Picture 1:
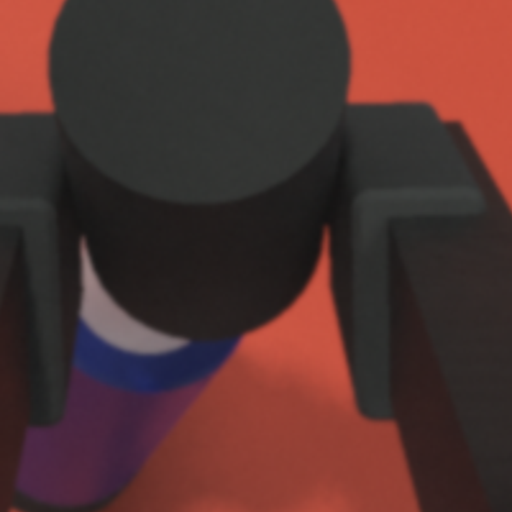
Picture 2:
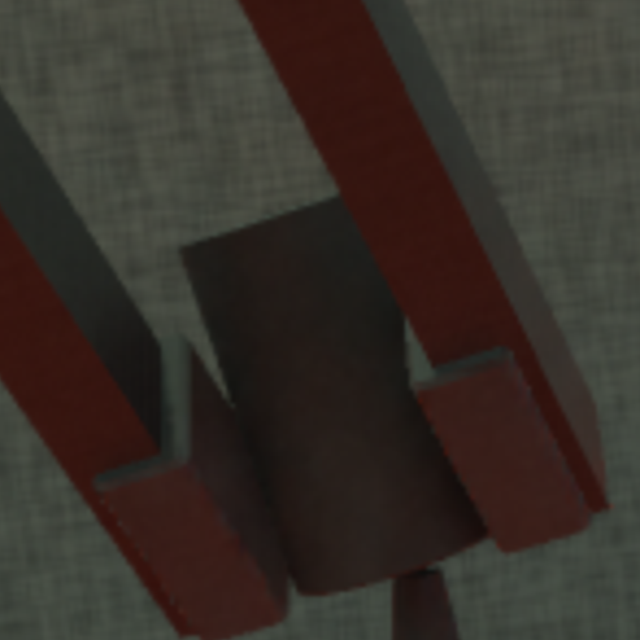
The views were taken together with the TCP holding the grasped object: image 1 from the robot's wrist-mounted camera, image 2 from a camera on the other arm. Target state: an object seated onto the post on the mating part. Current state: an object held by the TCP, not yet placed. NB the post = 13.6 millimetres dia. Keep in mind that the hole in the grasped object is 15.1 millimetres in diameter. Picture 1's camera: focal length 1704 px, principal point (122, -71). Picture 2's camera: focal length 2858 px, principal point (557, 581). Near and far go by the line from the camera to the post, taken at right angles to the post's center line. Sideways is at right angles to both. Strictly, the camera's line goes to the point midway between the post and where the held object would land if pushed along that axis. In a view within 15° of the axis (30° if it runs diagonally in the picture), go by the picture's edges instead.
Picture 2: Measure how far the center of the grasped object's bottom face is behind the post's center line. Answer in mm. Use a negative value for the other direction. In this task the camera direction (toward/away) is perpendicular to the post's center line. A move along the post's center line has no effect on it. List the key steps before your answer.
Picture 2: lower end at (401, 559), post at (417, 572)
Picture 1: lower end at (203, 222), post at (201, 176)
Let g be the gap along the axis, d the offset away from picture 2's camera, and s the offset to the right in picture 2
s ≈ -1.2 mm
In picture 2 it looks 1.2 mm out along the axis: 0.98 g + 0.18 d = 1.2
In picture 1 it looks 1.8 mm across the axis (right is positive): -0.65 d + 0.76 s = 1.8
Solving: g = 2.0 mm, d = -4.2 mm
So: -4.2
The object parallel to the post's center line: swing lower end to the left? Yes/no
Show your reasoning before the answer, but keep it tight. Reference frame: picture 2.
Lower end at (401, 559)
20 mm back along its center line: (321, 321)
If it were straight, that would be at (372, 310)
The difference has a component of 52.8 px to the left
At about 12.63 px/mm, that's 52.8 / 12.63 = 4.2 mm
Its tail end leans asin(4.2 / 20) = 12° that way, so its lower end points to the right
So: yes
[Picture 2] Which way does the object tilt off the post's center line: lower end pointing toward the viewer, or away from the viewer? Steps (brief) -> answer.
If it were straight, the object would be seen about 80° from end-on
It's seen about 82° from end-on
Its tail end leans 82 - 80 = 2° away from the viewer, so its lower end points toward the viewer
So: toward
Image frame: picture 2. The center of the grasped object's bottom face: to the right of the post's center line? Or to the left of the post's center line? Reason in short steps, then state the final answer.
Lower end at (401, 559), post at (417, 572)
Gap along the axis ≈ 2.0 mm
Pushed straight on, it lands at (404, 583)
Its miss has a component of 14.6 px to the left
Scale that way ≈ 12.3 px/mm
Offset = 14.6 / 12.3 = 1.2 mm
So: left
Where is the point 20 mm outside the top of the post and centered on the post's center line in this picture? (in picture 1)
(262, 67)
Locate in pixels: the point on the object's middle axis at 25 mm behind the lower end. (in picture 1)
(199, 86)
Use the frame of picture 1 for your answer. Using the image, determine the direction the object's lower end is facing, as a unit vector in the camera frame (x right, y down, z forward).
[0.05, 0.48, 0.88]
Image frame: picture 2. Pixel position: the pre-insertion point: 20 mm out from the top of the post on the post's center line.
(389, 328)
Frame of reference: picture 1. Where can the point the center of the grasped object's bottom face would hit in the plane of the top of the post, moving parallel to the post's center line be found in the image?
(198, 231)
